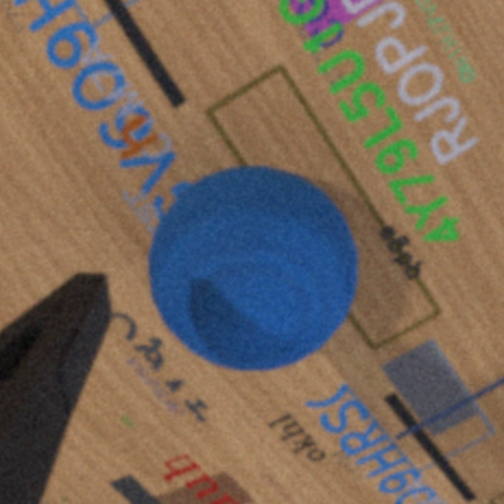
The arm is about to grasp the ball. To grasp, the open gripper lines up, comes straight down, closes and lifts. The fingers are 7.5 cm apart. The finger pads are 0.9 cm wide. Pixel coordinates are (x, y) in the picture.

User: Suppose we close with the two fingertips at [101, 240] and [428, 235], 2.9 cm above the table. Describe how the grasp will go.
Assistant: It's held firmly, and lifts cleanly.
